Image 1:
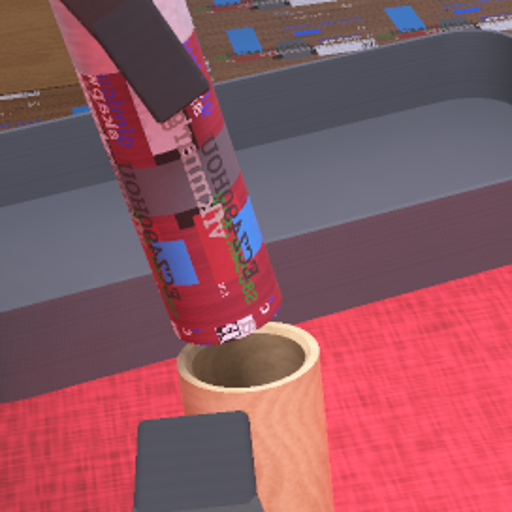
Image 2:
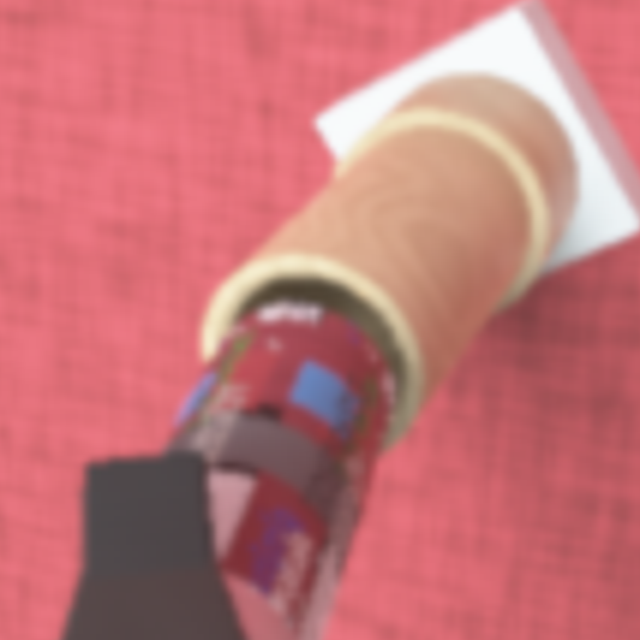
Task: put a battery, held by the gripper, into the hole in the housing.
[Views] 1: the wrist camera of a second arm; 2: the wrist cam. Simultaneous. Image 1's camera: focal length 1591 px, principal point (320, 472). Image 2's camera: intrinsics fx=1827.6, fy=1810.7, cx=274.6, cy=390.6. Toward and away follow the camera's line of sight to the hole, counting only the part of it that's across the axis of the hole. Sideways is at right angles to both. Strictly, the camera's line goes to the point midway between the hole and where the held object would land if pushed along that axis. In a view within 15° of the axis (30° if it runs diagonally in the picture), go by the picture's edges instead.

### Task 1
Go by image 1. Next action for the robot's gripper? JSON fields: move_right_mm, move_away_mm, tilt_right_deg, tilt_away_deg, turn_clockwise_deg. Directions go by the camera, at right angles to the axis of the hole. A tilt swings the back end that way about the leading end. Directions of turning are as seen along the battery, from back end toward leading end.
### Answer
{"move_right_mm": 2.7, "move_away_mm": 2.7, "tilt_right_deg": 11, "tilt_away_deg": 2, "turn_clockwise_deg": 0}
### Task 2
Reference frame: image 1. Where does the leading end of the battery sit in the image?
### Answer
(228, 314)
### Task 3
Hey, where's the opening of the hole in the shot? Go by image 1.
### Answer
(247, 355)
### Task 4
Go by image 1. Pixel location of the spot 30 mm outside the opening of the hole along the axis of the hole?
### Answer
(230, 211)
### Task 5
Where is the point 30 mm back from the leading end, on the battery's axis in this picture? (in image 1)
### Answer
(178, 172)
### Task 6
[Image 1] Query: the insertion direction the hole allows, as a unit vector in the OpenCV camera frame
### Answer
[0.08, 0.83, 0.55]
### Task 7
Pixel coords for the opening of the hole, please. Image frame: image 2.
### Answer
(310, 364)
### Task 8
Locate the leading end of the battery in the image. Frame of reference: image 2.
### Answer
(300, 389)
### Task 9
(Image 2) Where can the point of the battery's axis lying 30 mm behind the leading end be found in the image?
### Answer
(244, 524)
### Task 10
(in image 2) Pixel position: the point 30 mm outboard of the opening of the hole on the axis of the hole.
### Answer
(206, 485)
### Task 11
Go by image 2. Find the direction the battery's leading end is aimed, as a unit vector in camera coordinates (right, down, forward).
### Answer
[0.19, -0.44, 0.88]
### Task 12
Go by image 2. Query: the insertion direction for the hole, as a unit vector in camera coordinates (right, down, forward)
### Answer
[0.37, -0.43, 0.82]
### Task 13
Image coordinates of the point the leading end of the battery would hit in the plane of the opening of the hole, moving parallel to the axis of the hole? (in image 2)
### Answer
(334, 350)
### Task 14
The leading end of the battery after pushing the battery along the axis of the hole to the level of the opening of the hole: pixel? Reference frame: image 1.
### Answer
(234, 364)
